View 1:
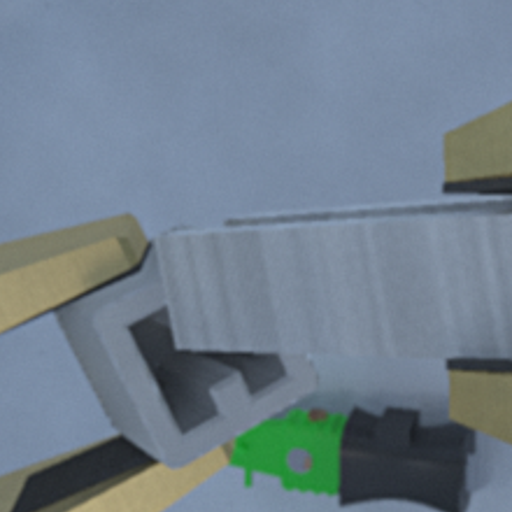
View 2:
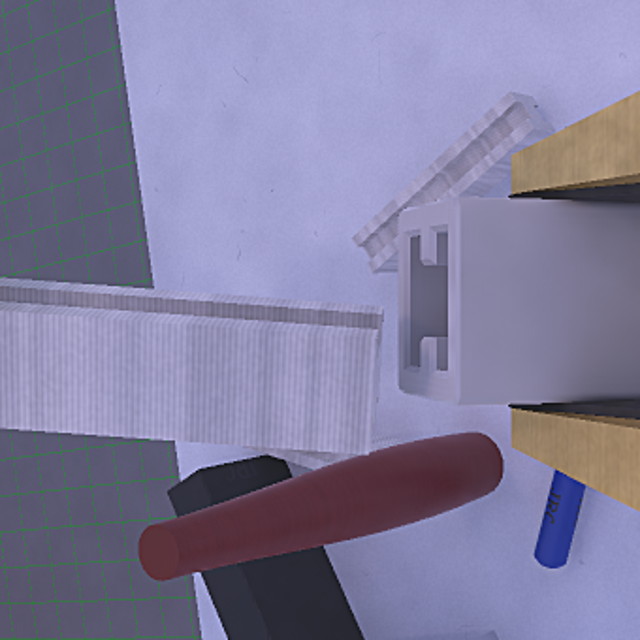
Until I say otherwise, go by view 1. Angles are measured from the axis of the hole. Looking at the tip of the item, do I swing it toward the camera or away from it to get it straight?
Away
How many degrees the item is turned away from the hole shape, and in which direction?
15° clockwise
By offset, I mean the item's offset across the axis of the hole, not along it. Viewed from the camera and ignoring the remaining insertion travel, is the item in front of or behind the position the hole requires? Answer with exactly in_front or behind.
in_front
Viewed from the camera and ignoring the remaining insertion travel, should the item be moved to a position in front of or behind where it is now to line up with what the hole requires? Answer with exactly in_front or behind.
behind
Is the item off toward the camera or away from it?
toward
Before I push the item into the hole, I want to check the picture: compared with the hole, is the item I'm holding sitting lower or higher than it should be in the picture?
higher
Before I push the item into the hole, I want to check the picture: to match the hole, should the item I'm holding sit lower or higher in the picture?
lower
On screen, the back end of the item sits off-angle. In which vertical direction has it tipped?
Up
